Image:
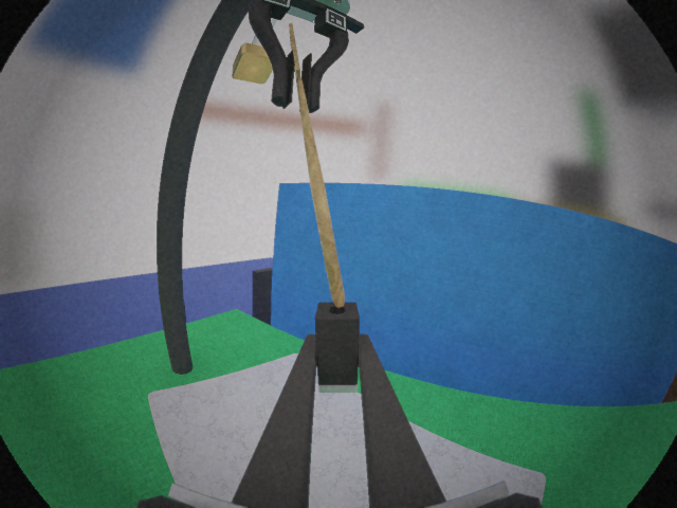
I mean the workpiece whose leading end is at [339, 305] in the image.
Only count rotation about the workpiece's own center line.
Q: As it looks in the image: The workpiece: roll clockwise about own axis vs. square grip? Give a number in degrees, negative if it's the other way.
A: 31
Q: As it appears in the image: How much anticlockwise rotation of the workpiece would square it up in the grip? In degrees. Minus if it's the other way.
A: 31
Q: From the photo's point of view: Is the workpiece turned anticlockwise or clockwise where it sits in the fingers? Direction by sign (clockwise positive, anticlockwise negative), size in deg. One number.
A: 31
